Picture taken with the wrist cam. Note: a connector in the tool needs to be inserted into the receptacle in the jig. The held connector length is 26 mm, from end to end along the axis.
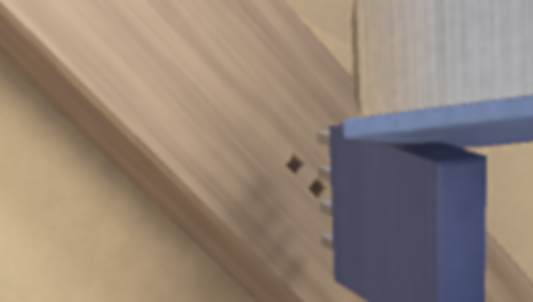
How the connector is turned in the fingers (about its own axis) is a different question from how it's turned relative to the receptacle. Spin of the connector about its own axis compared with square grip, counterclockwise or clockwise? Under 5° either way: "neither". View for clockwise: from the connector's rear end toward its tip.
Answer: Counterclockwise
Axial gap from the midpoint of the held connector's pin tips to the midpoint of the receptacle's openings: 3.5 mm
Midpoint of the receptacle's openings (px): (328, 200)

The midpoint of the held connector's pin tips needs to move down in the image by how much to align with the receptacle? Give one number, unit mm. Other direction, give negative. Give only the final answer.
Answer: +1.2

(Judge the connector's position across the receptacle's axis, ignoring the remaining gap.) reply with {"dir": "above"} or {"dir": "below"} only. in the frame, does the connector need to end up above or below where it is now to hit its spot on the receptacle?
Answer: {"dir": "below"}

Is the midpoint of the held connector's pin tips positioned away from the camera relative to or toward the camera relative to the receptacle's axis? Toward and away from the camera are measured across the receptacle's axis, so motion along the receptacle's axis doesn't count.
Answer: Toward

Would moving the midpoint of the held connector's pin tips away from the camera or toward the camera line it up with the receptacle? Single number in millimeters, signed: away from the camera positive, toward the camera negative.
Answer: +2.4
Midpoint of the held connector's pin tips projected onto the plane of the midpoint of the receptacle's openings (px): (306, 190)

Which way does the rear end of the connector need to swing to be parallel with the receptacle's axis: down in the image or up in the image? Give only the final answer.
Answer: Up

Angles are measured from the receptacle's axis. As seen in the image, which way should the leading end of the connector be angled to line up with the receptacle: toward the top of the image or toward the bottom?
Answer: bottom

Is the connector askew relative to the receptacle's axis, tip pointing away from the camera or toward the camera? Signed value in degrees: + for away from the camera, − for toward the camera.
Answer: +6.5
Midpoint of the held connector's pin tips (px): (323, 188)
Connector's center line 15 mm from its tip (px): (395, 221)
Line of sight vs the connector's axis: 27.7°
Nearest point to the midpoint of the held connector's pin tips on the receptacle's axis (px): (345, 198)

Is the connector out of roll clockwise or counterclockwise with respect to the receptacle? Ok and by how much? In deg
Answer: 38.7° clockwise

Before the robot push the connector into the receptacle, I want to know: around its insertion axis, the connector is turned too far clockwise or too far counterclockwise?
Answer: Too far clockwise
